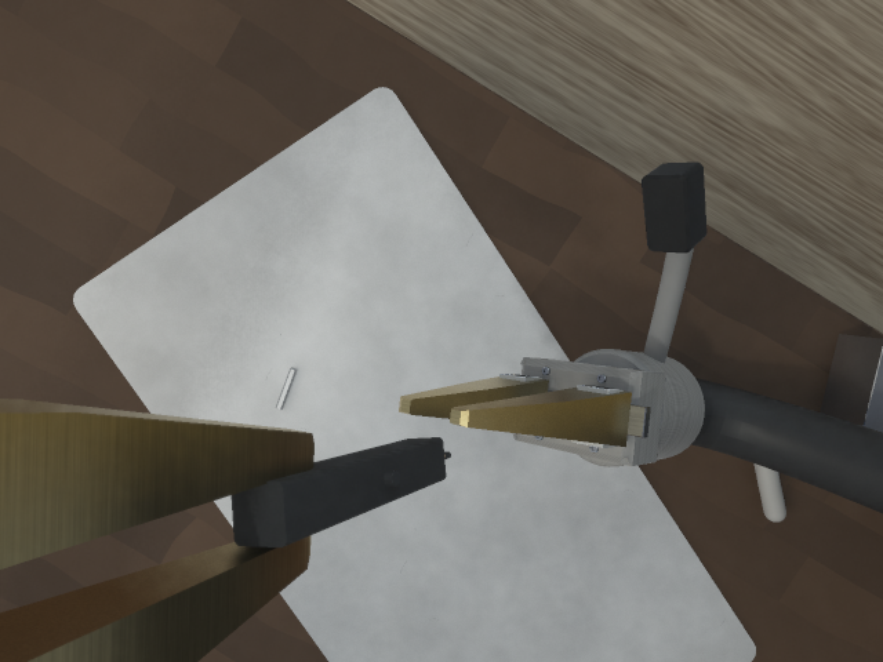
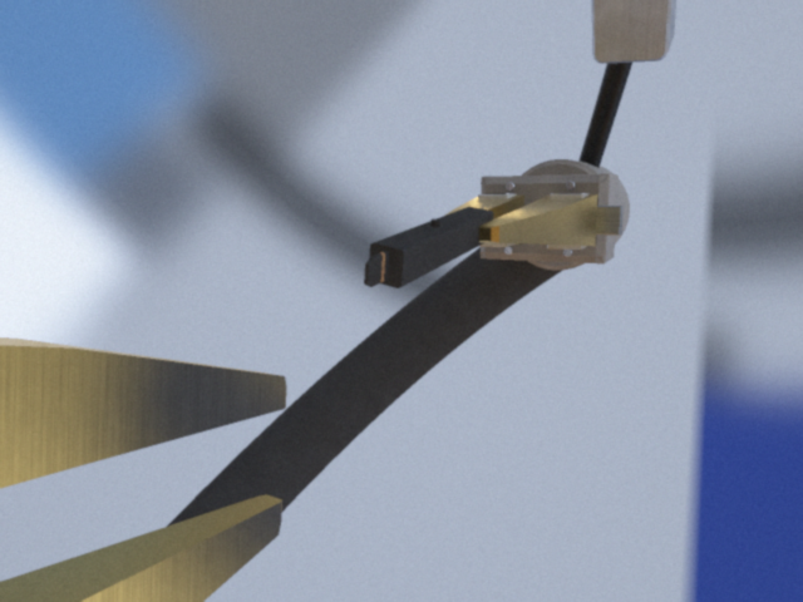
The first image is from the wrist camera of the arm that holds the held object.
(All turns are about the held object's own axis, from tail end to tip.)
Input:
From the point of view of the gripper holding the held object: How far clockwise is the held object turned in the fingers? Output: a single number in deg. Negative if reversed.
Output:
-10

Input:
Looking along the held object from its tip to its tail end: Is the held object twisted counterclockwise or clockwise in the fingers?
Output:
clockwise

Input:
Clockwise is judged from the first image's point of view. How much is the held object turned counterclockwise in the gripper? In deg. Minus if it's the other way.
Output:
10

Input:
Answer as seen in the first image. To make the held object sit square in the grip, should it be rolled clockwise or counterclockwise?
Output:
clockwise
